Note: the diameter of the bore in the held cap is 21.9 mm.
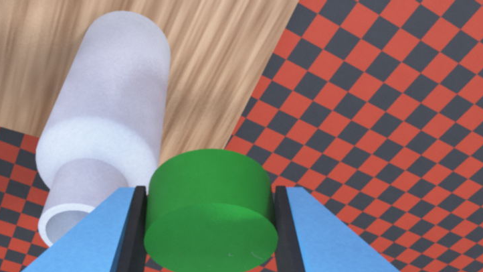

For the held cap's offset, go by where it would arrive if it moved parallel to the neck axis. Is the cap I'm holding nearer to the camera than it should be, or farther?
It's nearer than it should be.

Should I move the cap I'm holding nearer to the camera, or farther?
I should move it farther.

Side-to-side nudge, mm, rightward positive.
-27 mm

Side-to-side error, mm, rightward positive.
27 mm

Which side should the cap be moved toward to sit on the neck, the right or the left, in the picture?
left

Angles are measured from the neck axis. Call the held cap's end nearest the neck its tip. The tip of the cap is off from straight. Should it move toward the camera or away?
away

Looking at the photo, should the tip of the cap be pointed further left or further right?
It should be pointed further right.
